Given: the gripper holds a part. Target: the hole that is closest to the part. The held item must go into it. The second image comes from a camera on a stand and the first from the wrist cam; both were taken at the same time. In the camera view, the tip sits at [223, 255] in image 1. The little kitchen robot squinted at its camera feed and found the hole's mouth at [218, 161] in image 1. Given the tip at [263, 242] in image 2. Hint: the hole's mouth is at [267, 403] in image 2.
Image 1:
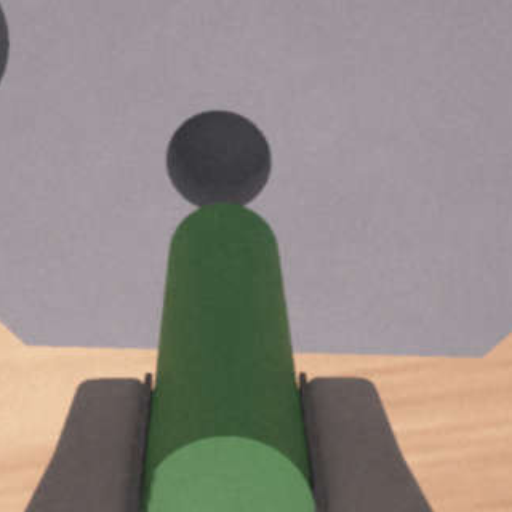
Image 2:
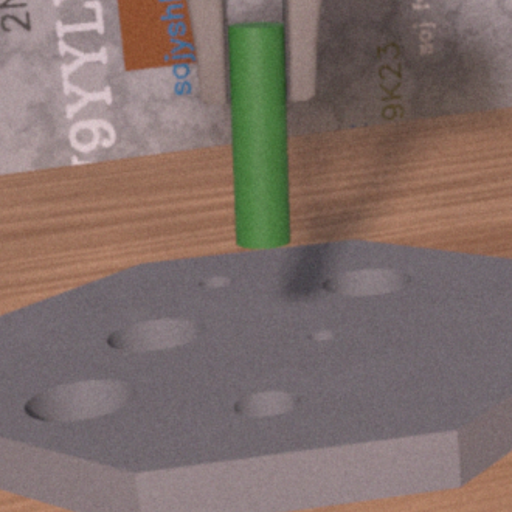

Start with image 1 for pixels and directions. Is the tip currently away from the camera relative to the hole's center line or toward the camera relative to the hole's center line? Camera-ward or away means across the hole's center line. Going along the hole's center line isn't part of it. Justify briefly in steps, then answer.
Image 1: tip at [223, 255], hole at [218, 161]
Image 2: tip at [263, 242], hole at [267, 403]
Let g be the gap along the axis, d the offset away from image 1's camera, and s the offset to the right in image 1
s ≈ 2.8 mm
In image 1 it looks 11.7 mm out along the axis: 0.3 g + 0.95 d - 0.02 s = 11.7
In image 2 it looks 40.8 mm out along the axis: 0.93 g - 0.36 d - 0.04 s = 40.8
Solving: g = 43.5 mm, d = -1.4 mm
=> Toward

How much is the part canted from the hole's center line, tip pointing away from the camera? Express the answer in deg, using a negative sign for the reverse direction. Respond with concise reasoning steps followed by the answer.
Tip at [223, 255]
50 mm back along its center line: [226, 473]
If it were straight, that would be at [195, 473]
The difference has a component of 4.3 px toward the camera
At about 10.44 px/mm, that's 4.3 / 10.44 = 0.4 mm
Its rear end leans asin(0.4 / 50) = 0° that way
=> 0
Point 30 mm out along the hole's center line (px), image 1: [207, 225]
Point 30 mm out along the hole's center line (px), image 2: [256, 294]
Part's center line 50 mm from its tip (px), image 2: [256, 48]
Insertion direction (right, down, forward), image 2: [0.07, 0.98, 0.19]
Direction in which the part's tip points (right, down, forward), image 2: [0.02, 0.98, 0.19]
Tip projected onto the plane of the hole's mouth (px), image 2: [277, 400]
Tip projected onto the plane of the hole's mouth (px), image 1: [236, 156]

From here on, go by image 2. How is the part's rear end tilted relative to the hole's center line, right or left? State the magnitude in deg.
Right, 3 degrees

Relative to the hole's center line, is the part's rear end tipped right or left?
Right
